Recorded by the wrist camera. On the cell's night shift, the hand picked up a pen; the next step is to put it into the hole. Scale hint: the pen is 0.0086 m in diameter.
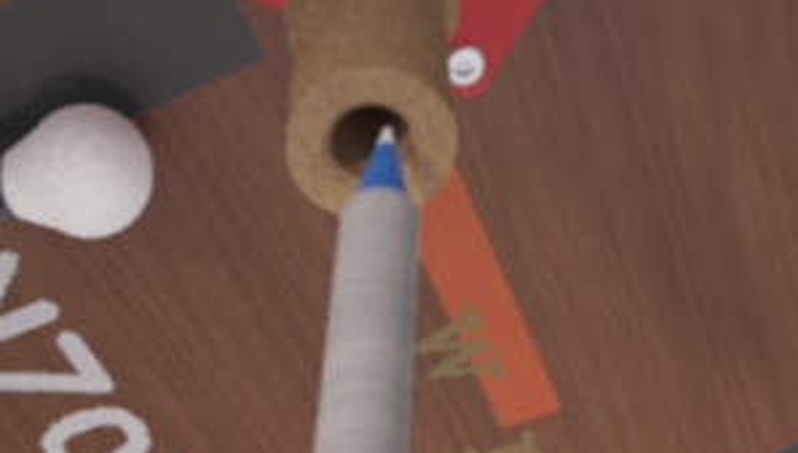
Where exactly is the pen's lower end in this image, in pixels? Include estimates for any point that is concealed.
[387, 130]

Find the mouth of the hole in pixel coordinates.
[370, 147]

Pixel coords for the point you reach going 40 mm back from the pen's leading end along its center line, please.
[367, 376]

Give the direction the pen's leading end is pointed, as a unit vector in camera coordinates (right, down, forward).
[0.10, -0.78, 0.62]

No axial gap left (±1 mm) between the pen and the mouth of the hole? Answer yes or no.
yes

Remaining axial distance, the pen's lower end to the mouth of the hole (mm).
0 mm

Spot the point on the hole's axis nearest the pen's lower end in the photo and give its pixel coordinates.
[370, 148]

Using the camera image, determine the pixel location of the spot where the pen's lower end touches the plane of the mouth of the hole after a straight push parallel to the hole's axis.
[387, 129]

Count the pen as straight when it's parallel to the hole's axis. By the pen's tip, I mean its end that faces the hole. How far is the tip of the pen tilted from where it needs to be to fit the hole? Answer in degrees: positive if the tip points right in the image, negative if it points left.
+3°

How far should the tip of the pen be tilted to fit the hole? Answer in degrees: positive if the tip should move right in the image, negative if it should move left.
-3°

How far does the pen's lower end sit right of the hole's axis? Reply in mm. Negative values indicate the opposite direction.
2

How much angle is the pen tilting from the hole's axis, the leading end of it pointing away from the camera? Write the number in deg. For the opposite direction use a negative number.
-5

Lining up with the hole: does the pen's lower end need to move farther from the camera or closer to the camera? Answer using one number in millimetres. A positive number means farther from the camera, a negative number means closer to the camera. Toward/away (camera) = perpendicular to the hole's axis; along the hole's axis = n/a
2

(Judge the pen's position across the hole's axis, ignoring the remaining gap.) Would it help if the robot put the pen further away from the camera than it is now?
Yes
